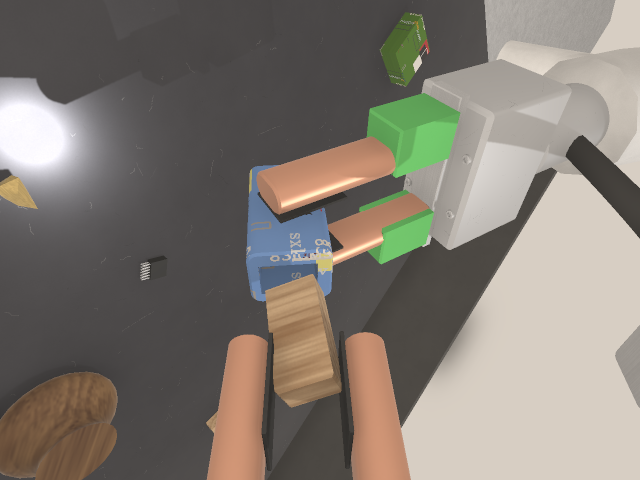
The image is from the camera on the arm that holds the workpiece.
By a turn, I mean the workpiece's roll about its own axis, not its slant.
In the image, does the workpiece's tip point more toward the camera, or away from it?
away
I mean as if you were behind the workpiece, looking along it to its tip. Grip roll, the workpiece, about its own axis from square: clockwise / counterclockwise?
counterclockwise
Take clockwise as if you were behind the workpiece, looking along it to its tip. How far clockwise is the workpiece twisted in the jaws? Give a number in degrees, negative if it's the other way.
-19.7
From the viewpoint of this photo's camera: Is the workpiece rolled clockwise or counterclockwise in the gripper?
counterclockwise
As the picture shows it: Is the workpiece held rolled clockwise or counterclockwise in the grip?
counterclockwise
